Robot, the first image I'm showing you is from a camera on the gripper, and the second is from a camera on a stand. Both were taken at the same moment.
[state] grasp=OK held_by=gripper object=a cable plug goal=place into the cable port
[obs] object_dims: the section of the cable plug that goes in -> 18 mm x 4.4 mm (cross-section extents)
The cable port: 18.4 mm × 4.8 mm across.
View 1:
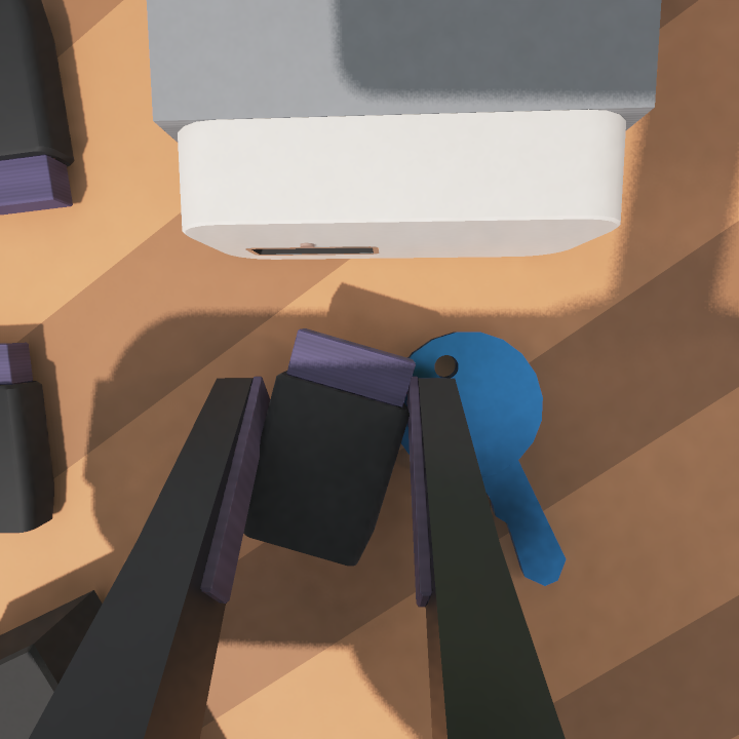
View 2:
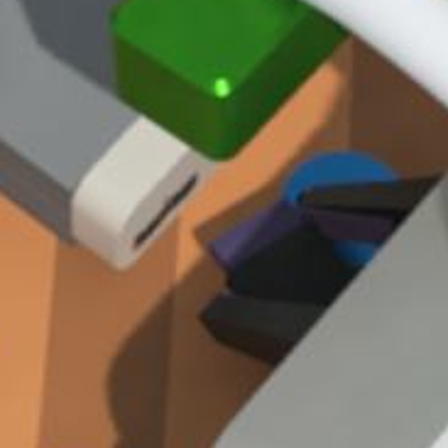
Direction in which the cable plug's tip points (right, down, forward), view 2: [-0.56, -0.74, 0.37]
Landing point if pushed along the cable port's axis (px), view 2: (188, 180)
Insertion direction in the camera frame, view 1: [0.00, -0.99, -0.10]
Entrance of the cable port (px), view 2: (165, 211)
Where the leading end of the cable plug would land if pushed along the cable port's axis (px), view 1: (357, 247)
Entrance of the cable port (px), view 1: (313, 251)

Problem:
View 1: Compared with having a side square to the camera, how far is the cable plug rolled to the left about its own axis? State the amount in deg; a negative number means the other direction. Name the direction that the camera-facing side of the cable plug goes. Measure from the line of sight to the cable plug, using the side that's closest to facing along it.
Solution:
2

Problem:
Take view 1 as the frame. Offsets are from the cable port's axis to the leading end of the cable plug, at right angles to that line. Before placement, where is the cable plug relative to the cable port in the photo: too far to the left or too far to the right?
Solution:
It's too far to the right.

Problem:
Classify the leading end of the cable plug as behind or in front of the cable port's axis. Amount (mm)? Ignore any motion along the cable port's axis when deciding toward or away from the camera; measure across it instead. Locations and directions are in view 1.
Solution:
In front, 3.6 mm
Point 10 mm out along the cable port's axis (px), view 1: (314, 316)

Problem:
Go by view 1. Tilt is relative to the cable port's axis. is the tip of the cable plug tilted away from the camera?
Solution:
no

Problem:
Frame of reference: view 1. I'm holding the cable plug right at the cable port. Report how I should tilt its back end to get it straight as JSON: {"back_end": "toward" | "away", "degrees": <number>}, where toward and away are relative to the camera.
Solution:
{"back_end": "toward", "degrees": 4}
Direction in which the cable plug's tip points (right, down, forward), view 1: [0.28, -0.95, -0.14]
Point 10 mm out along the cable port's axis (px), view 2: (205, 241)
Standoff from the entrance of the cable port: 14.4 mm

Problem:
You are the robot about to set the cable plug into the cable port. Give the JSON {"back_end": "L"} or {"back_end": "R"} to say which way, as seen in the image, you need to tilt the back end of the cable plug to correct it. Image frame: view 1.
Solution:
{"back_end": "R"}

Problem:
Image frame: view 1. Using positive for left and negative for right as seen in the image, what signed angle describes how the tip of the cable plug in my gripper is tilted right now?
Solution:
-16°
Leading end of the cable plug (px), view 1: (358, 344)
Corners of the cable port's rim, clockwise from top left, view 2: (195, 173), (194, 184), (135, 249), (135, 239)
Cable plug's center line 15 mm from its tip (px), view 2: (292, 282)
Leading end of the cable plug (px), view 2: (246, 223)
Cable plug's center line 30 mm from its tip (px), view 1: (307, 523)

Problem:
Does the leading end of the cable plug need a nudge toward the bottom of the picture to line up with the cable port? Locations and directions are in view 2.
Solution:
Yes
